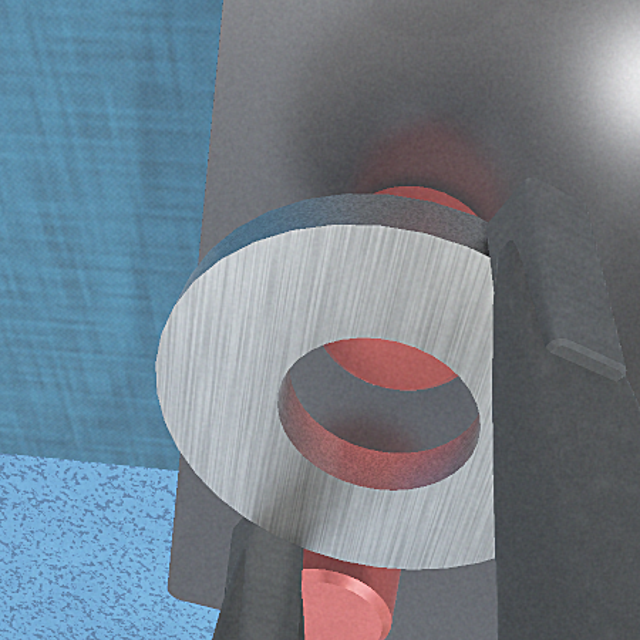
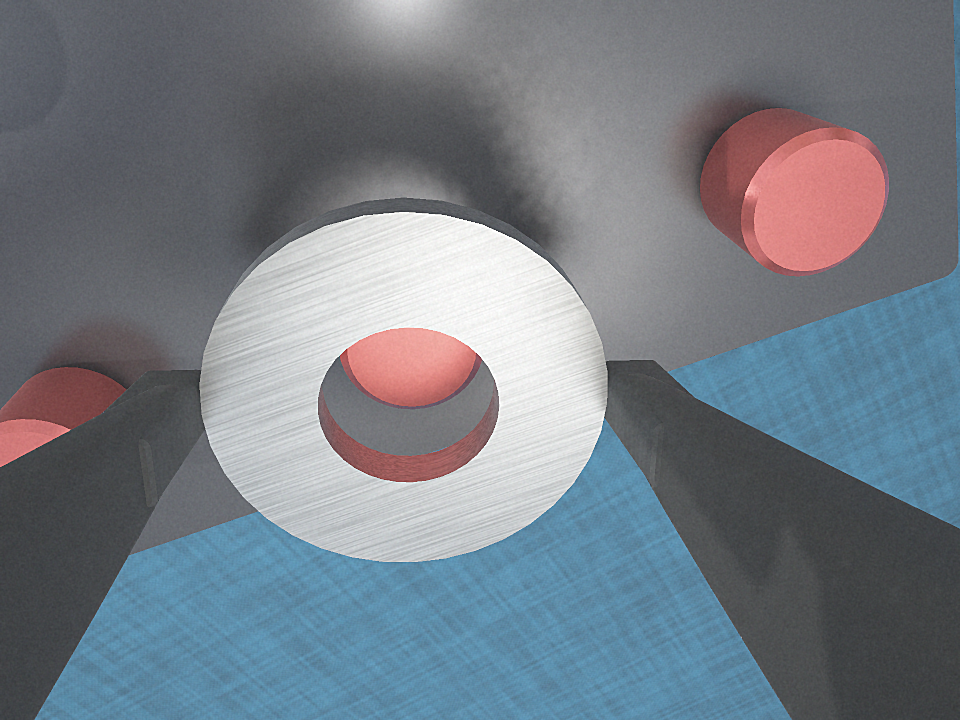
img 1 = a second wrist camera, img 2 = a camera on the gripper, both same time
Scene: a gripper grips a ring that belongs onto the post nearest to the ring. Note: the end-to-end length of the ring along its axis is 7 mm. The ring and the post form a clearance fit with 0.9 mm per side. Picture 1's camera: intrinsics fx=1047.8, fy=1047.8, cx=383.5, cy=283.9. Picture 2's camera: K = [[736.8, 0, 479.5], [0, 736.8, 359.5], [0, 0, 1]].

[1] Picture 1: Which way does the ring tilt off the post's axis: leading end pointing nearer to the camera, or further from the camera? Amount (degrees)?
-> 0 deg

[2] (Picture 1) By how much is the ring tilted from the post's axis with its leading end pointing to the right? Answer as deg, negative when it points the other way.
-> 0

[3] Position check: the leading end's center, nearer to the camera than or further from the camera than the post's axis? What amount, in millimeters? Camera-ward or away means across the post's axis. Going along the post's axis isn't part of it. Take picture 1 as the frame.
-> nearer, 0.7 mm

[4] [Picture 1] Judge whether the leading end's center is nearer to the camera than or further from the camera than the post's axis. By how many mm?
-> nearer, 0.7 mm
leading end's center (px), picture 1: (386, 382)
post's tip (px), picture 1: (396, 332)
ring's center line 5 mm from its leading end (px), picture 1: (380, 406)
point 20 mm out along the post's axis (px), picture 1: (374, 425)
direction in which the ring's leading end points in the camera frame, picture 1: [0.15, -0.58, 0.80]
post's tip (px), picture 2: (412, 351)
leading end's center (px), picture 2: (409, 385)
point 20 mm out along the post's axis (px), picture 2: (414, 411)
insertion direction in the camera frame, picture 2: [-0.10, -0.46, 0.88]
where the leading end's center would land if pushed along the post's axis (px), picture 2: (408, 351)
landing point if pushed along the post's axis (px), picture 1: (398, 329)
